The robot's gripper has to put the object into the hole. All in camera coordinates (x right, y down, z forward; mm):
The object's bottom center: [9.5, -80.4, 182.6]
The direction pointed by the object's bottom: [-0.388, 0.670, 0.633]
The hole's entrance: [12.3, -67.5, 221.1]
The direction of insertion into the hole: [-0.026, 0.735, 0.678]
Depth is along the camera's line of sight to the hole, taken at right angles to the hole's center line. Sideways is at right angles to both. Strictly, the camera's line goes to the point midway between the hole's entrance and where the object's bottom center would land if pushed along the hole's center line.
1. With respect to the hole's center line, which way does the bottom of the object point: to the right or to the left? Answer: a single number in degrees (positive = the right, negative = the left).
-21
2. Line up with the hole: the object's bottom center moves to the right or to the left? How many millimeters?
2 mm right
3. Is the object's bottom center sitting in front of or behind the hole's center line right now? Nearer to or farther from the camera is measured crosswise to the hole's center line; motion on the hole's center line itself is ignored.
In front
